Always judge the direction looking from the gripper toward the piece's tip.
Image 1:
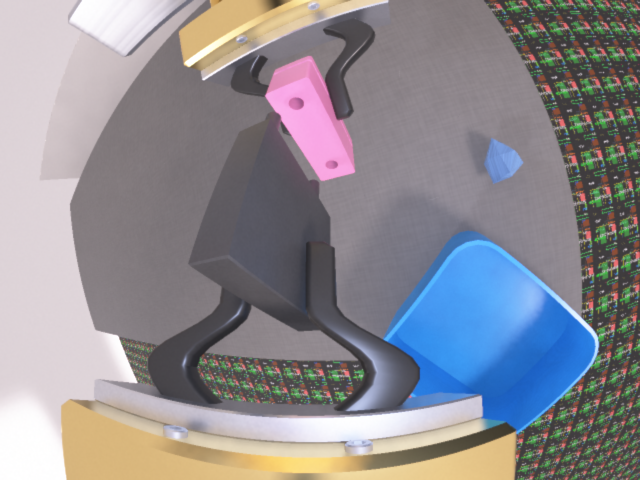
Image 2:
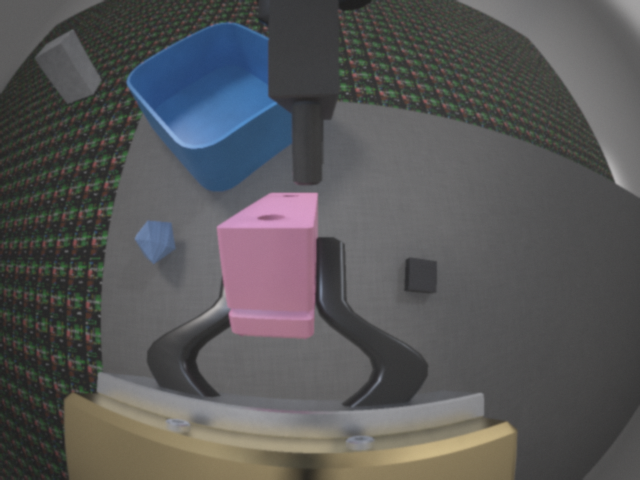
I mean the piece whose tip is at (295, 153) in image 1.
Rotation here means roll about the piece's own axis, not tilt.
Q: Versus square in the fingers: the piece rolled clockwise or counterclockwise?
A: Counterclockwise
